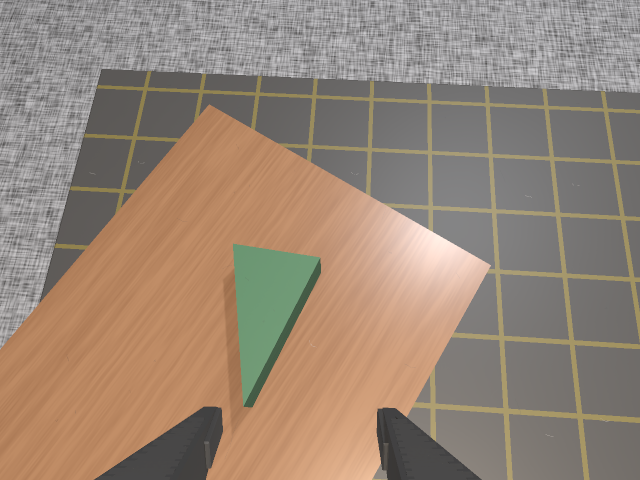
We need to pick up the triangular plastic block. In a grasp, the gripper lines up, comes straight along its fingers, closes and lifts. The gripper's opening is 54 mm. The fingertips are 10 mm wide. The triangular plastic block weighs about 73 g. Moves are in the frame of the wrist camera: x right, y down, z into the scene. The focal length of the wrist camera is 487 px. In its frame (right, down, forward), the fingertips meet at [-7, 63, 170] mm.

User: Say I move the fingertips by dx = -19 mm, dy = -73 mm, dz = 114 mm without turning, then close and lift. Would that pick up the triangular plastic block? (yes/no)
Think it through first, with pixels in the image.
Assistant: Open fingertips: [229, 222] and [321, 222]
Their height above the table: 48 mm
Way in: clear.
Between the pads: nothing. They close 21 mm to the side of it.
Answer: no

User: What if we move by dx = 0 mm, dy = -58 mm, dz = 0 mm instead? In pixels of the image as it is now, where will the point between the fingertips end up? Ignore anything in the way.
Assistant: [299, 253]

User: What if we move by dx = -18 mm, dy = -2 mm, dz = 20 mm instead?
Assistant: [256, 395]

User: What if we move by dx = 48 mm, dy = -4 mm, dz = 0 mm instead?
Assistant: [435, 407]

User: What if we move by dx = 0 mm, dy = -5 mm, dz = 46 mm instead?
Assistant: [303, 369]

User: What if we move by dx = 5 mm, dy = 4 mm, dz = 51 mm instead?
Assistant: [314, 386]

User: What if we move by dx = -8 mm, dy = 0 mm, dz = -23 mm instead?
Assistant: [270, 447]

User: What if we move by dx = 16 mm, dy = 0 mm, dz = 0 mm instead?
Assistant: [345, 419]

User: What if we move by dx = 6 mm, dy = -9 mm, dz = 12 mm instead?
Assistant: [317, 384]
